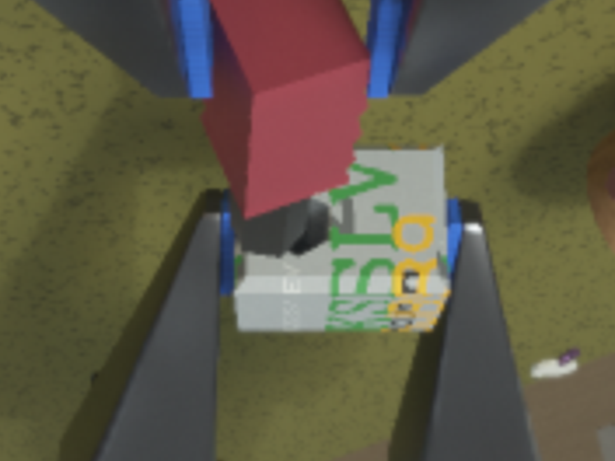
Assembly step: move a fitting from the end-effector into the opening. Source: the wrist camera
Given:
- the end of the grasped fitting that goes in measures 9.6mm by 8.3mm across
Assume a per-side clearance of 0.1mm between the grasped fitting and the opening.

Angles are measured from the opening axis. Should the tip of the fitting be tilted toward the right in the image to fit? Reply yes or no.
yes
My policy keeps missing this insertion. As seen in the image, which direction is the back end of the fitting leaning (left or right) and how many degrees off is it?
Right, 3 degrees
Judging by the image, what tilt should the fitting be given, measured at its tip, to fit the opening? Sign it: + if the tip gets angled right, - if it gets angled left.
3°
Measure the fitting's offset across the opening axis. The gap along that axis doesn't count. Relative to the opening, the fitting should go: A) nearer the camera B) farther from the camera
B
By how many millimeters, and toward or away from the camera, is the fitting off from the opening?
4.9 mm toward the camera.
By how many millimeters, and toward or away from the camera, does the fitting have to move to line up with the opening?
4.9 mm away from the camera.
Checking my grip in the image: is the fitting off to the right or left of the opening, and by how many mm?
Left, 4.1 mm
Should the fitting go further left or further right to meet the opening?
right
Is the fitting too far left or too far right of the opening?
left
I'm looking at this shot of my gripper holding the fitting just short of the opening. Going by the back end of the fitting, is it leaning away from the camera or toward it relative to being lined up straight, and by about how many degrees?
Away from the camera, 6°
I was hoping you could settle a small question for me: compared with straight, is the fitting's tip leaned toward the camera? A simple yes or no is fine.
Yes
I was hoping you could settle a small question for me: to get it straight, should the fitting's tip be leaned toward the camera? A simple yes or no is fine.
No
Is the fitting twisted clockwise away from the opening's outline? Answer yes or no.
No
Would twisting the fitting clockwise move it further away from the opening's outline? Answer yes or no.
No
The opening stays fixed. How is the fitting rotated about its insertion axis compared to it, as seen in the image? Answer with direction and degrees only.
counterclockwise 22 degrees
